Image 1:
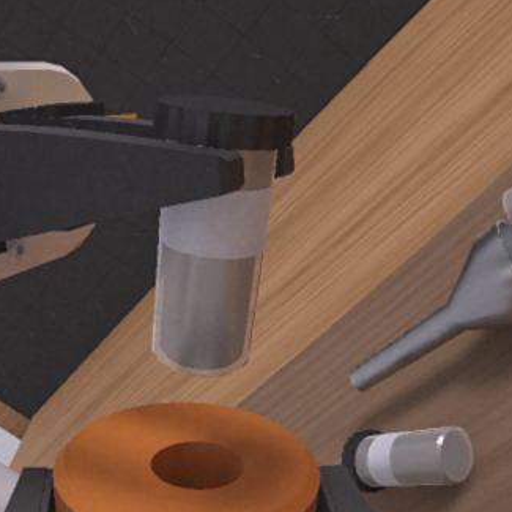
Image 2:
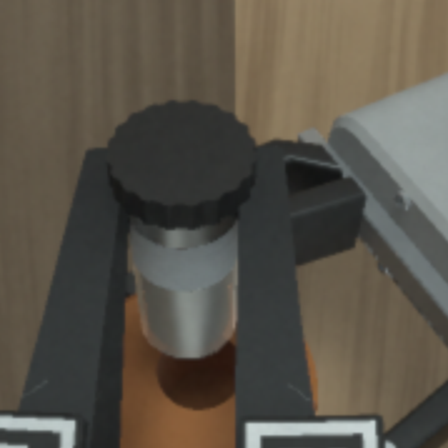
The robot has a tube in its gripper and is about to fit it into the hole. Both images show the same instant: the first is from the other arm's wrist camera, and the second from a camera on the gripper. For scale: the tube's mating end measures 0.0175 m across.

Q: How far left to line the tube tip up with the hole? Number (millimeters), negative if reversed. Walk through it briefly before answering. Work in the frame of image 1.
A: Tip at [200, 354], hole at [197, 464]
Gap along the axis ≈ 22.5 mm
Pushed straight in, it lands at [196, 464]
Its miss has a component of 0.7 px left
Scale that way ≈ 5.19 px/mm
Offset = 0.7 / 5.19 = 0.1 mm
=> -0.1

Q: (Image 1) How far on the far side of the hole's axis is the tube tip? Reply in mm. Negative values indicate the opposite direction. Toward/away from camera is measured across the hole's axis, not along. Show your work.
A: Image 1: tip at [200, 354], hole at [197, 464]
Image 2: tip at [188, 320], hole at [199, 369]
Let g be the gap along the axis, d the offset away from image 1's camera, and s the offset to the right in image 1
s ≈ -0.1 mm
In image 1 it looks 19.3 mm out along the axis: 0.86 g + 0.51 d = 19.3
In image 2 it looks 0.1 mm across the axis (right is positive): -0.98 d - 0.2 s = 0.1
Solving: g = 22.5 mm, d = -0.1 mm
=> -0.1

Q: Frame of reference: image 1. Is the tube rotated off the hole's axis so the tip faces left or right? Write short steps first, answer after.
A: Tip at [200, 354]
30 mm back along its center line: [217, 190]
If it were straight, that would be at [204, 185]
The difference has a component of 13.1 px right
At about 6.14 px/mm, that's 13.1 / 6.14 = 2.1 mm
Its rear end leans asin(2.1 / 30) = 4° that way, so its tip points left
=> Left

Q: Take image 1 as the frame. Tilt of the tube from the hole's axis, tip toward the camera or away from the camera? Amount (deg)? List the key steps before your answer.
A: Tip at [200, 354]
30 mm back along its center line: [217, 190]
If it were straight, that would be at [204, 185]
The difference has a component of 2.6 px toward the camera
At about 0.73 px/mm, that's 2.6 / 0.73 = 3.6 mm
Its rear end leans asin(3.6 / 30) = 7° that way, so its tip points away from the camera
=> 7° away
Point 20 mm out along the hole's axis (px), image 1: [200, 367]
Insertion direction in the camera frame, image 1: [0.00, 0.93, 0.37]
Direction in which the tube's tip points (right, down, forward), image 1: [-0.06, 0.87, 0.48]
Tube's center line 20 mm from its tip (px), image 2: [185, 253]
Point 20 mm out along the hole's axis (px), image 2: [189, 326]
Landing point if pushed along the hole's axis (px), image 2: [200, 370]

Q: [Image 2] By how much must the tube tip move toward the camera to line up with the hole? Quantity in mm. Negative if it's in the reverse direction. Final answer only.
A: -0.1
